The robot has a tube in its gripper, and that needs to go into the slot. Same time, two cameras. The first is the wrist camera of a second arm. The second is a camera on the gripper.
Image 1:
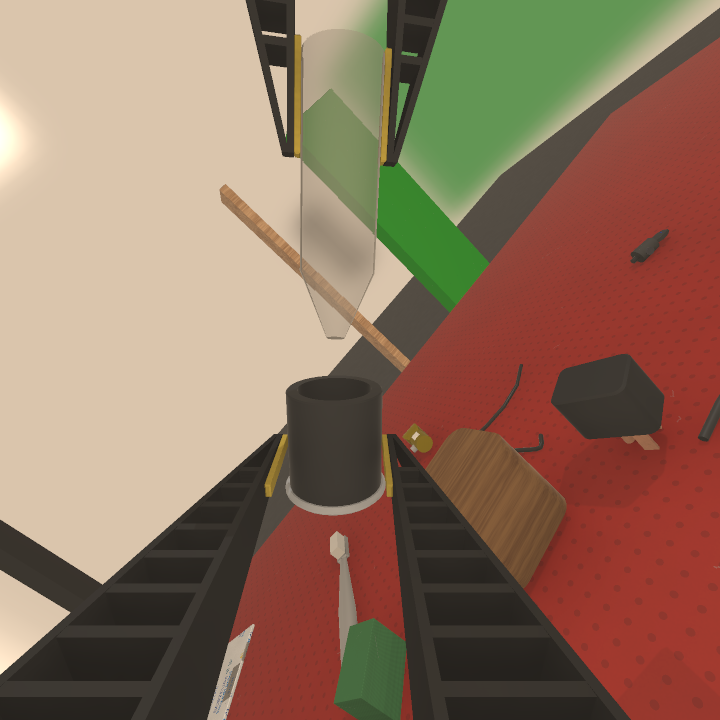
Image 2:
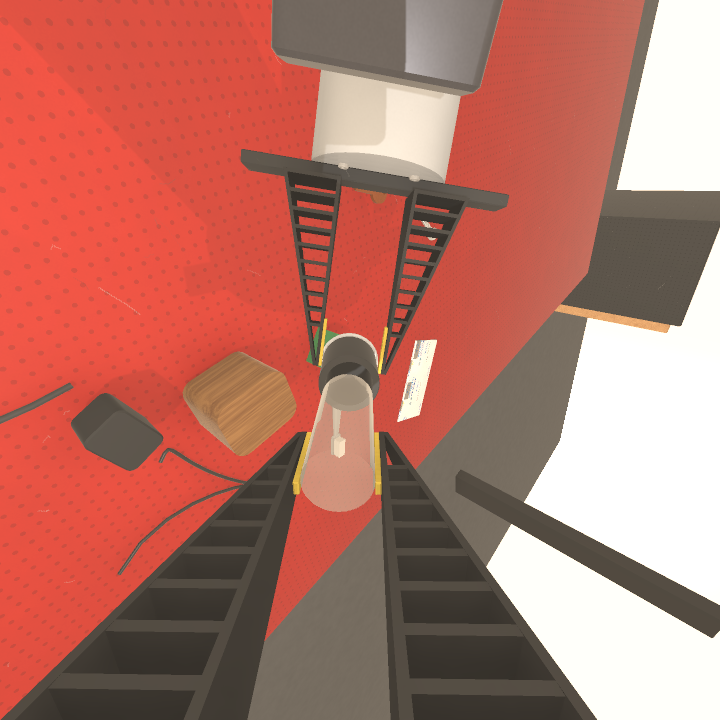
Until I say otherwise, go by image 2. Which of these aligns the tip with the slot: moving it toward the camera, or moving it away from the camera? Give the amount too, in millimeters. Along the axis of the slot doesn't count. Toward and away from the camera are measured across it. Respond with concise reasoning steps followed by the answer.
Image 2: tip at (349, 379), slot at (349, 384)
Image 1: tip at (335, 338), slot at (334, 388)
Let g be the gap along the axis, d the offset away from image 2's camera, and s the offset to the right in image 2
s ≈ 0.1 mm
In image 2 it looks -2.1 mm out along the axis: 0.4 g + 0.92 d = -2.1
In image 1 it looks 14.4 mm out along the axis: 0.95 g + 0.3 d - 0.02 s = 14.4
Solving: g = 18.4 mm, d = -10.3 mm
=> Away, 10.3 mm
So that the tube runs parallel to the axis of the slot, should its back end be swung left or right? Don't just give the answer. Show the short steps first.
Tip at (349, 379)
50 mm back along its center line: (342, 440)
If it were straight, that would be at (348, 439)
The difference has a component of 6.5 px left
At about 3.06 px/mm, that's 6.5 / 3.06 = 2.1 mm
Its back end leans asin(2.1 / 50) = 2° that way, so its tip points right
=> Right
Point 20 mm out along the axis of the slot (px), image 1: (333, 327)
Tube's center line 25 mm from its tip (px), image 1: (338, 248)
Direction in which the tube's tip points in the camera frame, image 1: [-0.04, 0.98, 0.21]
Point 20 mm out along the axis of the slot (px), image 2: (348, 401)
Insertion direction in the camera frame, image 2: [-0.02, -0.34, 0.94]
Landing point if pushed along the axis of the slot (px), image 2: (349, 365)
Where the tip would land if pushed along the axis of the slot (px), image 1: (336, 398)
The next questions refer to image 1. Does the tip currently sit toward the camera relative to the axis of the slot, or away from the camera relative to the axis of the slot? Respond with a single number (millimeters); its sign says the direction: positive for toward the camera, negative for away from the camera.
10.4
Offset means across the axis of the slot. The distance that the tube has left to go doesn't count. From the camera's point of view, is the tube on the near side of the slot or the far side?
The near side.
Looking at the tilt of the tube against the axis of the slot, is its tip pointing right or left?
Left
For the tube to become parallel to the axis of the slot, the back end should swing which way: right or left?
Left
